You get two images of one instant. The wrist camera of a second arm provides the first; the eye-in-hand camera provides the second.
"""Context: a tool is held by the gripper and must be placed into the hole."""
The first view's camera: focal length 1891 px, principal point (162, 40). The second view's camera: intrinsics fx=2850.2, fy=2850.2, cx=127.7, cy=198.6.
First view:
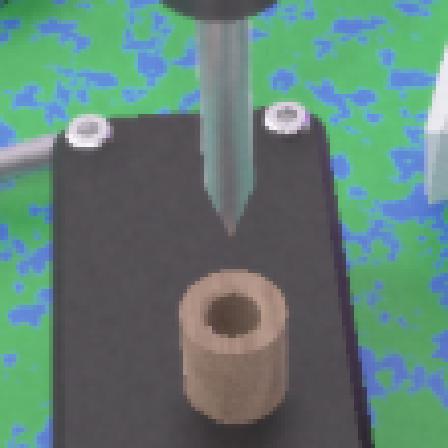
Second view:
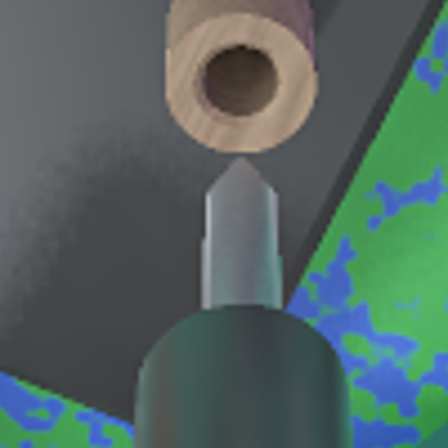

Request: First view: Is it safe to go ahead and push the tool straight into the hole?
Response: Yes. It's lined up and straight, so guide it straight in.
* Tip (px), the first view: (231, 231)
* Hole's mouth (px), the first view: (233, 311)
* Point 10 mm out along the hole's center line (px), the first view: (230, 255)
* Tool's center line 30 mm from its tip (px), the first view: (222, 30)
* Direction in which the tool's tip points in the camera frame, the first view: [0.05, 0.72, 0.69]
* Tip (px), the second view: (241, 161)
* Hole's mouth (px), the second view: (240, 84)
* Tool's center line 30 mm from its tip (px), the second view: (242, 344)
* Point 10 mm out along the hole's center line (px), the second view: (240, 133)
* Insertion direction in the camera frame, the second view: [0.03, -0.42, 0.91]
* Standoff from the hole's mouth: 14.4 mm
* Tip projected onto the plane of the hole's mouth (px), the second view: (240, 89)
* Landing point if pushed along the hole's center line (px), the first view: (234, 314)
